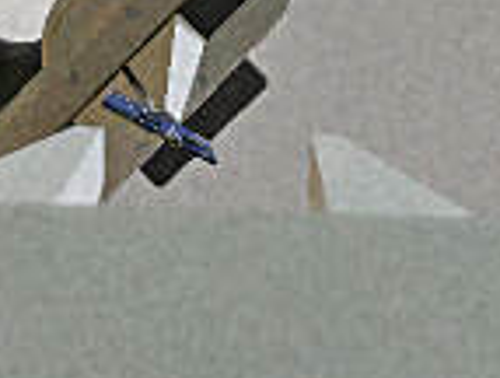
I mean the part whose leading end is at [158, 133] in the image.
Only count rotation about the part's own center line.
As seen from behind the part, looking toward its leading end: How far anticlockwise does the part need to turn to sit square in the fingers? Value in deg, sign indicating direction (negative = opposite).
16
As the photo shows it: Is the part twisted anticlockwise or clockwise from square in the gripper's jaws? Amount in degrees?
16° anticlockwise
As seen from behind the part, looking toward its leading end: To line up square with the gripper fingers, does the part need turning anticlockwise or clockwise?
Anticlockwise
